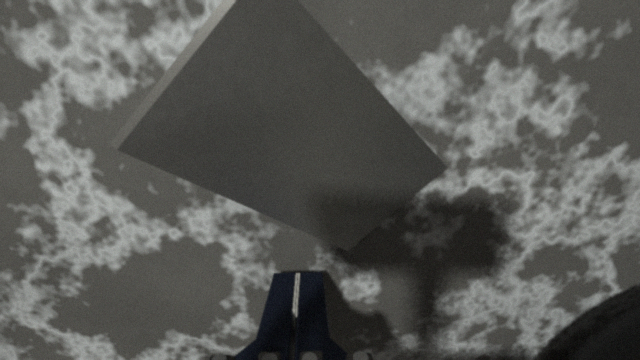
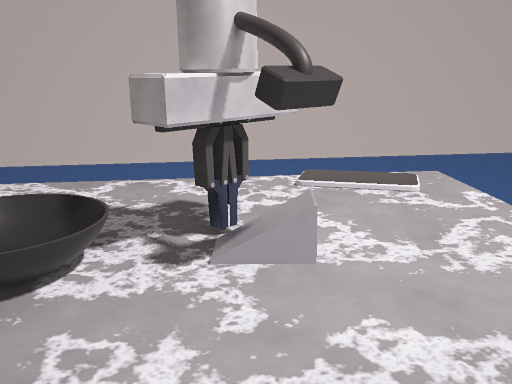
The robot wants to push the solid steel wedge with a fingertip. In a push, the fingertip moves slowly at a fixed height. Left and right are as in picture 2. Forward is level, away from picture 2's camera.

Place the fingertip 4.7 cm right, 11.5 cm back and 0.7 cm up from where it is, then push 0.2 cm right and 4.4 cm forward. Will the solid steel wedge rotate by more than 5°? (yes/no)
no
